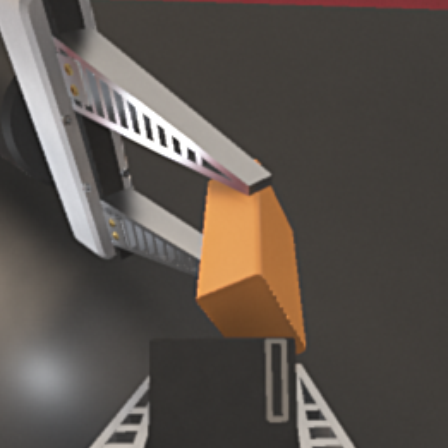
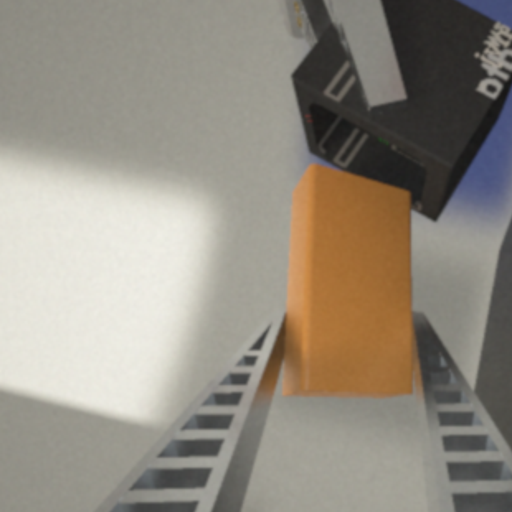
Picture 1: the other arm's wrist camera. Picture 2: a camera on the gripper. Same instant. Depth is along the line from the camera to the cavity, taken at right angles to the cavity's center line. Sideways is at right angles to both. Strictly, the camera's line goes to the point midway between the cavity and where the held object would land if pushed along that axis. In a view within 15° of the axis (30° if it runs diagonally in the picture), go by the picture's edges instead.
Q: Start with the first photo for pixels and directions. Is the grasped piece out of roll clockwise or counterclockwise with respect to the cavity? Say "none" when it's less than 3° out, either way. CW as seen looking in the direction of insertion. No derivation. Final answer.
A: Clockwise

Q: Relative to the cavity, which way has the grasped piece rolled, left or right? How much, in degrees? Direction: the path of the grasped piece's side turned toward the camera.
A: Left, 26°

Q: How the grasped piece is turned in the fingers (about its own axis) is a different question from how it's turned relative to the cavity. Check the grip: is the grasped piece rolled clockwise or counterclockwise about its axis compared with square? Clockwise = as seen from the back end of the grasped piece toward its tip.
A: Clockwise

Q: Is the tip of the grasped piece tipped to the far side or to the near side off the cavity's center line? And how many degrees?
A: Near side, 30°

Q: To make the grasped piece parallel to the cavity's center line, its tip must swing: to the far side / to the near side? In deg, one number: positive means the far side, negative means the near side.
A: 30

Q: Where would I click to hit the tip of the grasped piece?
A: (254, 326)

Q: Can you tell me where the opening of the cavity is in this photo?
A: (232, 359)

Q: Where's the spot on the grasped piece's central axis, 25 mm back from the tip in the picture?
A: (254, 282)

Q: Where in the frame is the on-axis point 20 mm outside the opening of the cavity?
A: (231, 304)

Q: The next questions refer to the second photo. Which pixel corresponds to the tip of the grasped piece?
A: (352, 193)

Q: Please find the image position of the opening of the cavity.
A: (367, 158)

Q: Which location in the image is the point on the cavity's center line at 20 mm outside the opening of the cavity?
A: (339, 199)

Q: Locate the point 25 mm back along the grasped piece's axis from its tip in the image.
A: (350, 253)

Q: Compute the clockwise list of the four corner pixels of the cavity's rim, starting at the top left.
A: (306, 97), (428, 164), (419, 210), (318, 153)

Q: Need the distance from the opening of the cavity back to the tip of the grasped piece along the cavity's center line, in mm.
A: 11.6 mm

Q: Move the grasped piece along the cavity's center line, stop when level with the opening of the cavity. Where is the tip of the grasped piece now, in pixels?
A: (367, 170)

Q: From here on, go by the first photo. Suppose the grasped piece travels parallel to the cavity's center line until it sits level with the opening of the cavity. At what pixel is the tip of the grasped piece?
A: (255, 358)
